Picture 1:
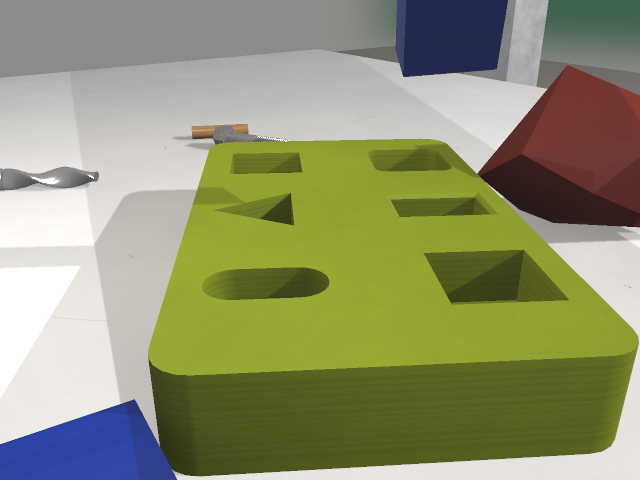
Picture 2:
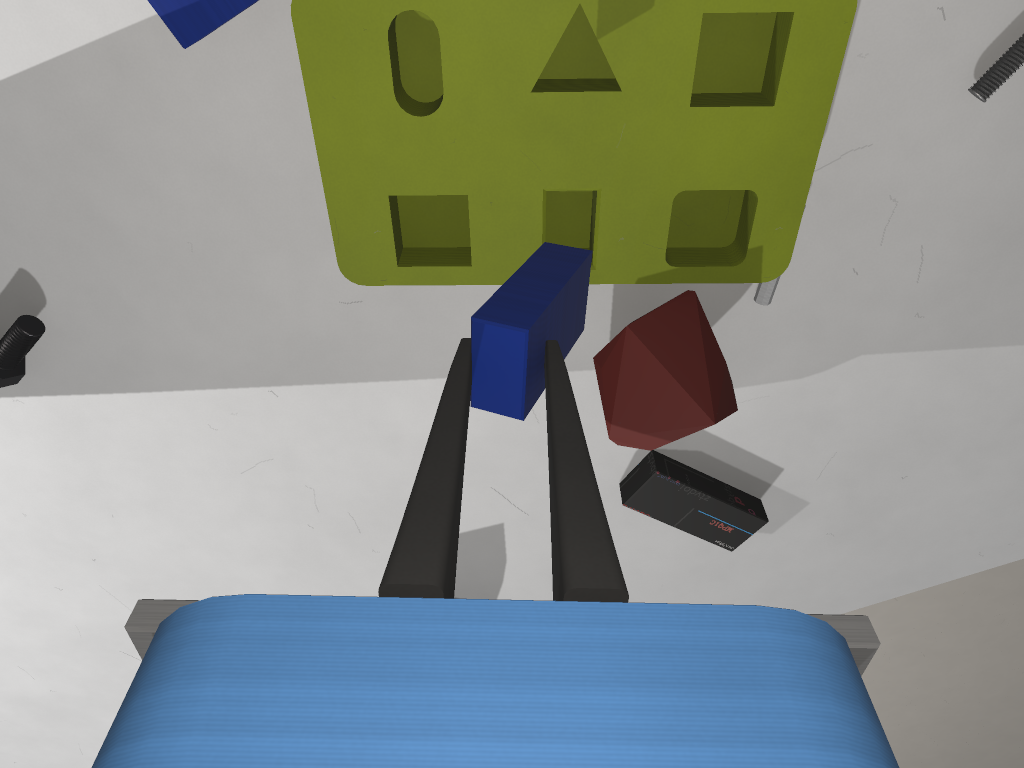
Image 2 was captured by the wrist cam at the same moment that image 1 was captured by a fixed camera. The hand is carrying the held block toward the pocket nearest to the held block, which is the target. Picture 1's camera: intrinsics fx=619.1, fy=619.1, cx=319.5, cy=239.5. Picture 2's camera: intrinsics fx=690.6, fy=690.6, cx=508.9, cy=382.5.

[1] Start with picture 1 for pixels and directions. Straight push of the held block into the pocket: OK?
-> No. Tilt the held block's tail end 21.9° away from the viewer, pivoting on its leading end. Move the held block 2 mm to the right and 5 mm away from the viewer. Then push it straight in.
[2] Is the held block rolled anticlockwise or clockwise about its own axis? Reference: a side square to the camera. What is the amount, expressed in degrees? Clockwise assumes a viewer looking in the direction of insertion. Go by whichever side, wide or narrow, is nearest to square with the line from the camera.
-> 13.9° anticlockwise
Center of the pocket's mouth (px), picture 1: (439, 204)
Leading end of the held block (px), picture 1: (444, 61)
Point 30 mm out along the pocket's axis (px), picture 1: (447, 116)
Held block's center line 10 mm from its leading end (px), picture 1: (447, 30)
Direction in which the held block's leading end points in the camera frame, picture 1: [0.06, 0.70, 0.71]
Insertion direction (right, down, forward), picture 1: [0.00, 0.91, 0.41]
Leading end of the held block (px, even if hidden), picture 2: (565, 286)
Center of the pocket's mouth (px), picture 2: (570, 231)
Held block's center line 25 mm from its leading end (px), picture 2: (538, 319)
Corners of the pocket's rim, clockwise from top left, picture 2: (546, 192), (597, 191), (592, 266), (545, 267)
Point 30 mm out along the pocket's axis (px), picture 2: (575, 269)
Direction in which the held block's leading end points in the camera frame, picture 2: [0.38, -0.50, 0.78]
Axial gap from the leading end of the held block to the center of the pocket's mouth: 48 mm
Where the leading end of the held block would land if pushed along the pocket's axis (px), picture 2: (558, 222)
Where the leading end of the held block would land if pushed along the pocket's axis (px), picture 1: (432, 209)
